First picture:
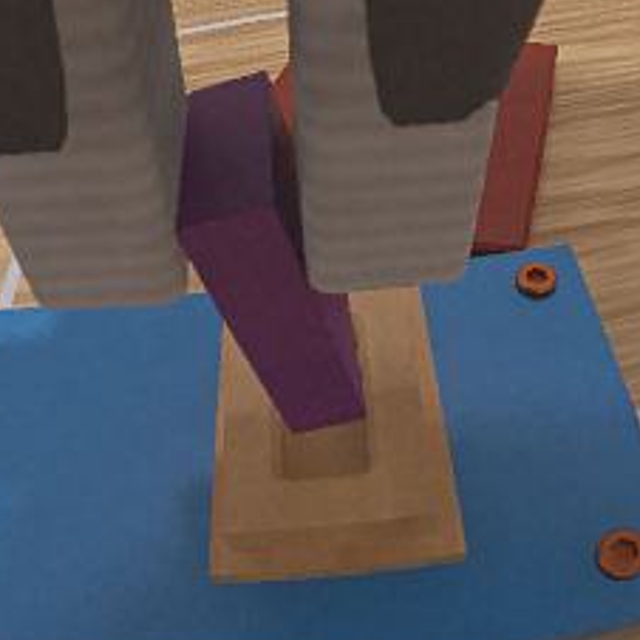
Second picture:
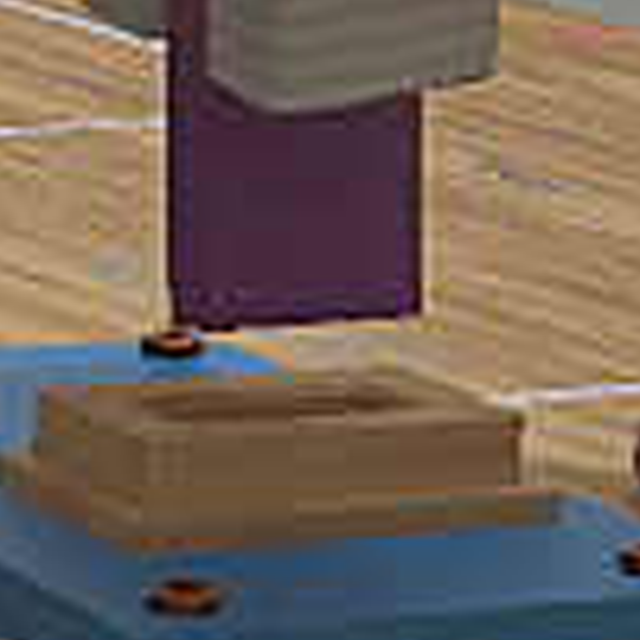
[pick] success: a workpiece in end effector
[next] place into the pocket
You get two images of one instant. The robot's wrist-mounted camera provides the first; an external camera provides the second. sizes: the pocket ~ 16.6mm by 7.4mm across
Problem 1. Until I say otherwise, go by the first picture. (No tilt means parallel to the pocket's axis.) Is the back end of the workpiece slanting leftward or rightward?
It slants leftward.
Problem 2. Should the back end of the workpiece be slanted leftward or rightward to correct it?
It should be slanted rightward.
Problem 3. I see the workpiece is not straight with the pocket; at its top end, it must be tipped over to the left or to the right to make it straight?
It must be tipped to the right.
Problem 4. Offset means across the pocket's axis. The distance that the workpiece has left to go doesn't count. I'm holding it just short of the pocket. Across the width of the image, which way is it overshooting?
To the right.
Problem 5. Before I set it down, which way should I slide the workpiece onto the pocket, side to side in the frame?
Left
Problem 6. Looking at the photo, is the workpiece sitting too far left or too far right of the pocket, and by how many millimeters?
Too far right, 1 mm
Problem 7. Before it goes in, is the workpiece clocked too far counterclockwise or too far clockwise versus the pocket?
counterclockwise
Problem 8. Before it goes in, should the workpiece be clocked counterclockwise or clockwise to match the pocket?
clockwise
